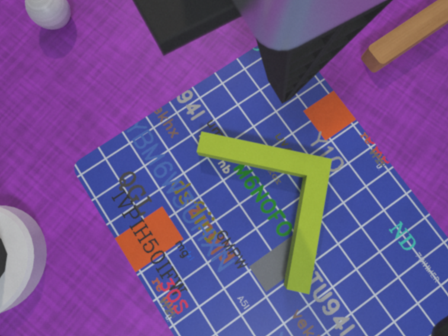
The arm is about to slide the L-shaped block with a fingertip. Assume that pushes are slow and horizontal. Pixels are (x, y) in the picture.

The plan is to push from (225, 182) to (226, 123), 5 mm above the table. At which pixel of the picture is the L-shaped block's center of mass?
(282, 190)

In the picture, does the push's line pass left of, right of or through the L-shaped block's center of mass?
Left of it

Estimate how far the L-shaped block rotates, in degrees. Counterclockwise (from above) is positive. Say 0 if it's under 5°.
-25
